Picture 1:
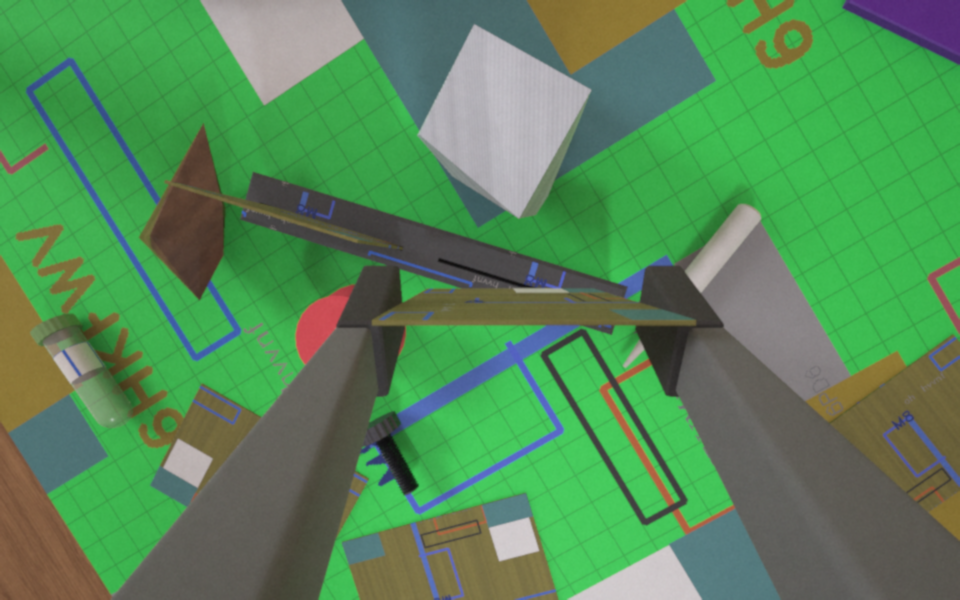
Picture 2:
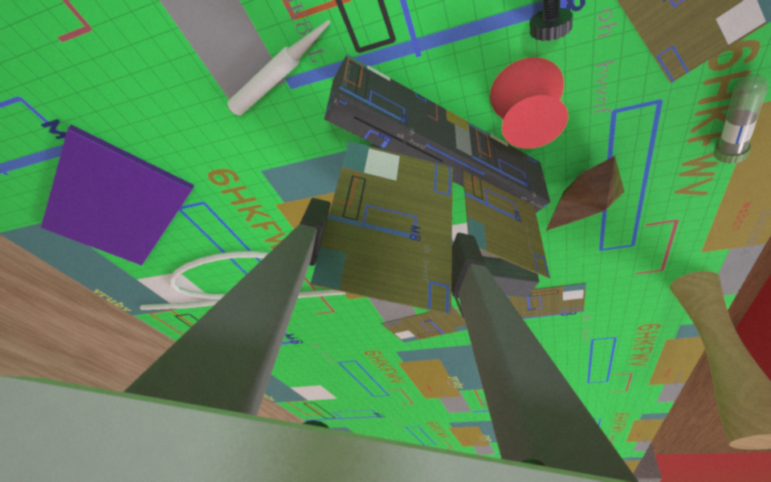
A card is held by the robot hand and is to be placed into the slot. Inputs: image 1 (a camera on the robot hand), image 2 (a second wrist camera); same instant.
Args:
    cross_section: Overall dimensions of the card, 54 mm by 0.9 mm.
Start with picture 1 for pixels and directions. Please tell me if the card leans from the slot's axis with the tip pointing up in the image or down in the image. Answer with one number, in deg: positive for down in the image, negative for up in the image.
-1.3
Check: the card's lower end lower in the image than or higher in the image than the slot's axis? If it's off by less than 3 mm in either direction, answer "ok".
ok
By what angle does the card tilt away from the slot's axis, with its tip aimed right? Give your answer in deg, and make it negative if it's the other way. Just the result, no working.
-3.7
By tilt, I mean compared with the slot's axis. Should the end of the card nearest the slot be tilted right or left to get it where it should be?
right
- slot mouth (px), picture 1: [511, 282]
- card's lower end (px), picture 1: [510, 289]
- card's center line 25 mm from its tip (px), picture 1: [514, 295]
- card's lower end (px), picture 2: [401, 154]
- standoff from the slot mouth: 14 mm
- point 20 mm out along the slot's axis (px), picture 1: [510, 284]
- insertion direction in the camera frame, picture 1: [0.06, -0.07, 1.00]
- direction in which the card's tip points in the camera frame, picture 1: [0.00, -0.09, 1.00]
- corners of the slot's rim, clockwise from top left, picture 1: [440, 258], [584, 302], [583, 306], [439, 262]
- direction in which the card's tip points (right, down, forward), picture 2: [0.10, -0.76, 0.64]
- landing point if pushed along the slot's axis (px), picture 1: [511, 288]
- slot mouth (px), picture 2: [400, 140]
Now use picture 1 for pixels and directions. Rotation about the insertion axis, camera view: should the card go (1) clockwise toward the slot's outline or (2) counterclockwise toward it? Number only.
1
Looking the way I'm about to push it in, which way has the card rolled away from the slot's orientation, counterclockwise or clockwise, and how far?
Counterclockwise, 17.0°.
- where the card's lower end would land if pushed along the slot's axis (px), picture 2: [402, 137]
